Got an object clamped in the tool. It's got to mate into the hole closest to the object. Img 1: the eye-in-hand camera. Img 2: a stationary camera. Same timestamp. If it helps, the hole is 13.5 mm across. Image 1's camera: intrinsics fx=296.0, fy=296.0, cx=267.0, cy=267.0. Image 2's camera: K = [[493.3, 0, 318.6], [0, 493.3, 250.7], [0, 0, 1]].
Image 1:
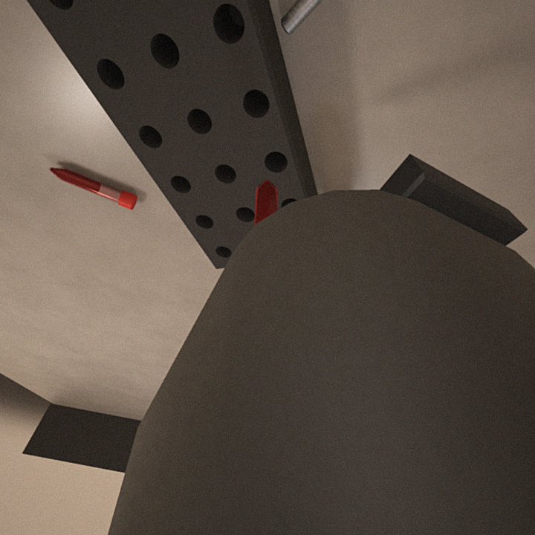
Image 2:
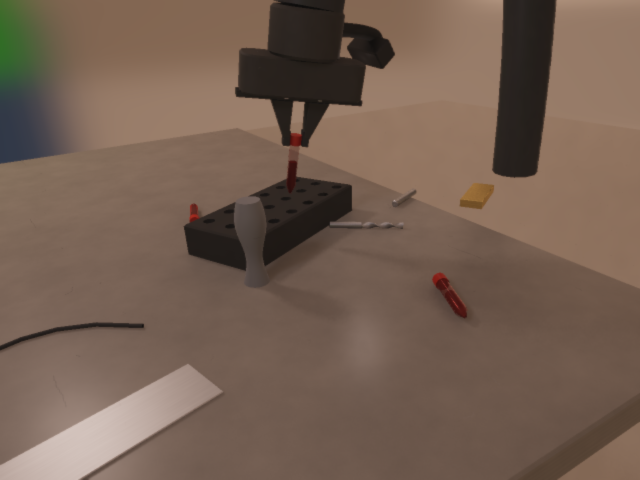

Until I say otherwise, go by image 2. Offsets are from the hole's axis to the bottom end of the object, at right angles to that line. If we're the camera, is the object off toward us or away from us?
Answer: away from us

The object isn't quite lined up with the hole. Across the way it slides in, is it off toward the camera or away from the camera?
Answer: away

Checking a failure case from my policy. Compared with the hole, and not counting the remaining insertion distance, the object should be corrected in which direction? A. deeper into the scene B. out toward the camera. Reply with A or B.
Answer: B

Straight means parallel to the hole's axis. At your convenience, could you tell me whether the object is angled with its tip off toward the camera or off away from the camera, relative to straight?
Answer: Away

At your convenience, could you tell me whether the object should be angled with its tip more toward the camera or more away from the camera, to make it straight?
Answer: Toward

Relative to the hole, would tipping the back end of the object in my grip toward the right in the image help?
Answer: No

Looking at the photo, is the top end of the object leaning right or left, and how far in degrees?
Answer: Right, 9°
